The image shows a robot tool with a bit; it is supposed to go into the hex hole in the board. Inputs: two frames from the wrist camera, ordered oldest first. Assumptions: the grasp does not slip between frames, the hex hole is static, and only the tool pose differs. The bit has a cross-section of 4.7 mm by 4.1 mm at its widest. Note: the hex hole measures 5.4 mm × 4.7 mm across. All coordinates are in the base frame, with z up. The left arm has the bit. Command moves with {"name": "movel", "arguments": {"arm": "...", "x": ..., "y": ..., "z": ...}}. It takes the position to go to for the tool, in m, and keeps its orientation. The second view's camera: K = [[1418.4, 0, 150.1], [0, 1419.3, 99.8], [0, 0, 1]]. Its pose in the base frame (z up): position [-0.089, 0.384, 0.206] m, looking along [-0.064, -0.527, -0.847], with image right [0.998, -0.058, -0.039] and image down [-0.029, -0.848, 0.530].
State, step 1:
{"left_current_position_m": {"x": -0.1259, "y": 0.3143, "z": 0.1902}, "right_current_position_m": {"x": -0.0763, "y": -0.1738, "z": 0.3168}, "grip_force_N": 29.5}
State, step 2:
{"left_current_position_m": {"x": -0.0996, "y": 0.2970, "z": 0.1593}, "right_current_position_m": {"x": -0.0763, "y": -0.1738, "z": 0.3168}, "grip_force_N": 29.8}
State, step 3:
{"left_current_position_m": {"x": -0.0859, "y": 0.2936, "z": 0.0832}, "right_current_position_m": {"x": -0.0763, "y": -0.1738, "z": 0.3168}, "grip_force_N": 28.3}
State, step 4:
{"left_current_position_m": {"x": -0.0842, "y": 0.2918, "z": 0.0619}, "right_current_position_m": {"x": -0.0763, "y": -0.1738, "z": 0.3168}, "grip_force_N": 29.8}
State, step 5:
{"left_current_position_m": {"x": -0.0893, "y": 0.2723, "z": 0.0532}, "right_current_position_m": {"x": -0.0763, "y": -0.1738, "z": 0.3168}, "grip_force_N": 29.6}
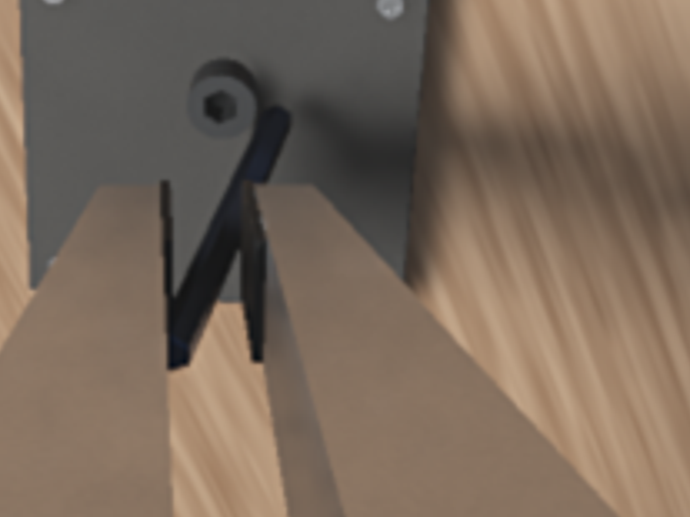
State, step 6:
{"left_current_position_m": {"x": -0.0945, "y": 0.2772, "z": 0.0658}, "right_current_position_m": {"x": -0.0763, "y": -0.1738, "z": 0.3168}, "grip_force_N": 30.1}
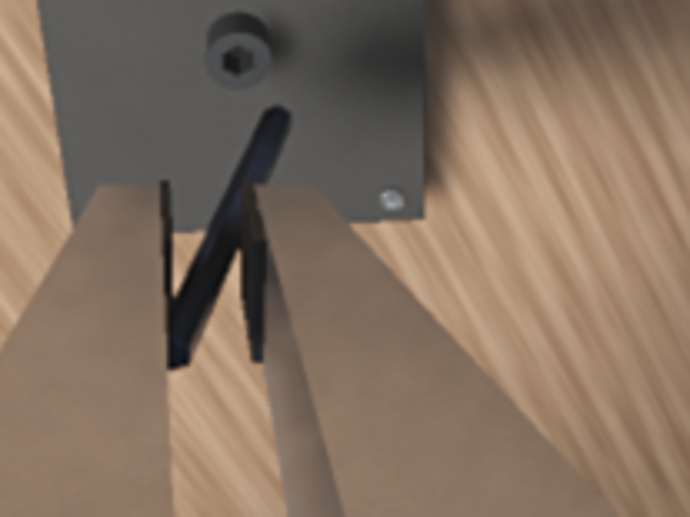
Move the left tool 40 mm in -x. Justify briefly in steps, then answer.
Now at {"x": -0.0945, "y": 0.2772, "z": 0.0658}
Move by {"x": -0.0400, "y": 0.0000, "z": 0.0000}
x: -0.0945 - 0.0400 = -0.1345
y: 0.2772 + 0.0000 = 0.2772
z: 0.0658 + 0.0000 = 0.0658
=> {"name": "movel", "arguments": {"arm": "left", "x": -0.1345, "y": 0.2772, "z": 0.0658}}
